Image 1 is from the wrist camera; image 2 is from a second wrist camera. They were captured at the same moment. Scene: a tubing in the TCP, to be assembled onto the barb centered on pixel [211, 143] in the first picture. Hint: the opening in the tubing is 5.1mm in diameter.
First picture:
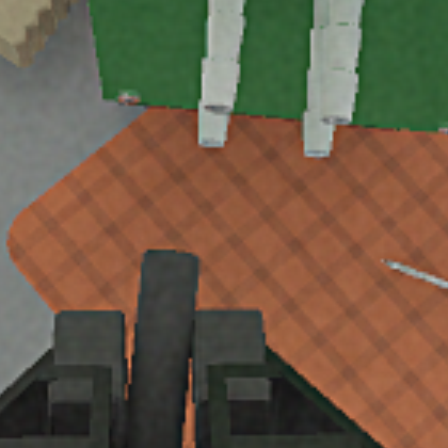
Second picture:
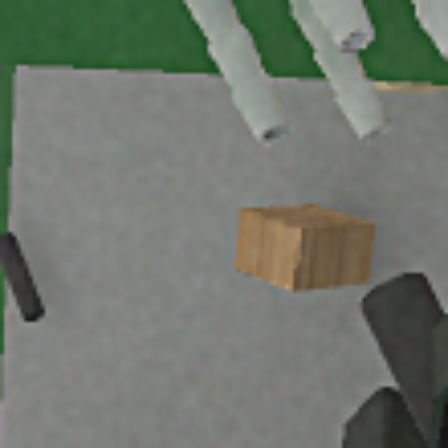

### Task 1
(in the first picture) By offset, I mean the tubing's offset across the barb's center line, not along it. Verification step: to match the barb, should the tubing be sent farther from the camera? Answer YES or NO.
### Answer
YES
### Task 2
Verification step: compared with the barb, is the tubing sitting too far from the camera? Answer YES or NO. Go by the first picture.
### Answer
NO
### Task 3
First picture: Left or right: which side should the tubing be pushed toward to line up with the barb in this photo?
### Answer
right
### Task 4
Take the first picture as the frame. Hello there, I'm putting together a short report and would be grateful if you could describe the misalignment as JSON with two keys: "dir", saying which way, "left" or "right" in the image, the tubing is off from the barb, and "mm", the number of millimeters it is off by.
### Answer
{"dir": "left", "mm": 4}
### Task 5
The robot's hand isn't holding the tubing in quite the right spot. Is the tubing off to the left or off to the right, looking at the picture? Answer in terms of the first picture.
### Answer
It's off to the left.
